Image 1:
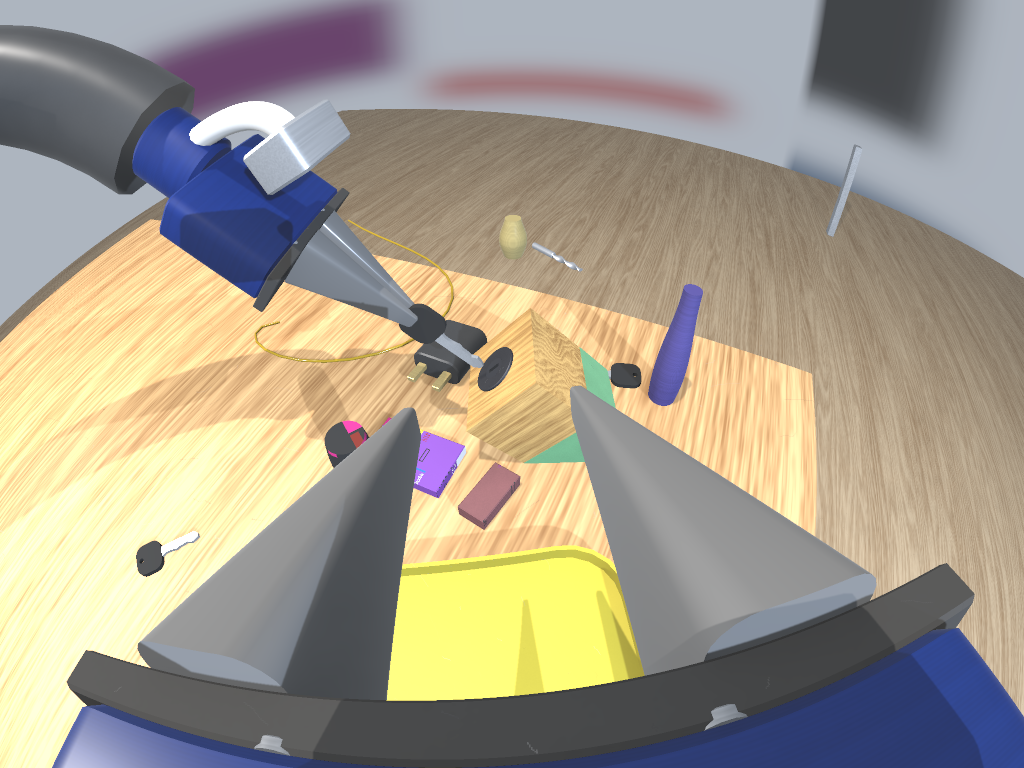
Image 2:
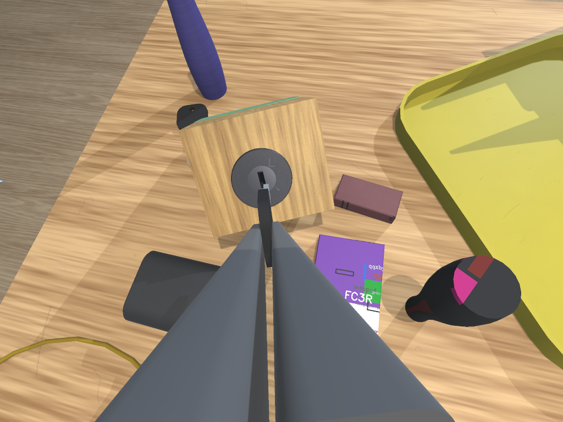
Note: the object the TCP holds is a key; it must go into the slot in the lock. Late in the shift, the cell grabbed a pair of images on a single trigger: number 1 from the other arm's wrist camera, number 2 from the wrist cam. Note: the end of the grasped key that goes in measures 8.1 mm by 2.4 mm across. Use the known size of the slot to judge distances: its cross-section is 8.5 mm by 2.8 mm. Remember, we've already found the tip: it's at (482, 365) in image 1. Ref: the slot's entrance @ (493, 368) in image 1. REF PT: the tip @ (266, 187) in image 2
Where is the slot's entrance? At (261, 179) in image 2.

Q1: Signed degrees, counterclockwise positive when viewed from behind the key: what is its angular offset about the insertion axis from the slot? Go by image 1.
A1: -6
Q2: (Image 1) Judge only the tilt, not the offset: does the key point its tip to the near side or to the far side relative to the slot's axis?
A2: Near side
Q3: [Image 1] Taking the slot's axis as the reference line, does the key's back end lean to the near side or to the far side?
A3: Far side
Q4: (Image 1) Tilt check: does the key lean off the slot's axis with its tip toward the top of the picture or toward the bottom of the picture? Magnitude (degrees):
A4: Down, 1°
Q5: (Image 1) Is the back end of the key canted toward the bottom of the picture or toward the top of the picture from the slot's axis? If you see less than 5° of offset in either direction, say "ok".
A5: ok
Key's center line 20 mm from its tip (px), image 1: (456, 347)
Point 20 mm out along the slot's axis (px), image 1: (468, 351)
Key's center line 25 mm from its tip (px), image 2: (267, 205)
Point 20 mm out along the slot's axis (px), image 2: (263, 191)
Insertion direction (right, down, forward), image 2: [-0.09, -0.36, 0.93]
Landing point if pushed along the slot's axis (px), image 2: (265, 183)
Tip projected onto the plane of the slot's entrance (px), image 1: (491, 371)
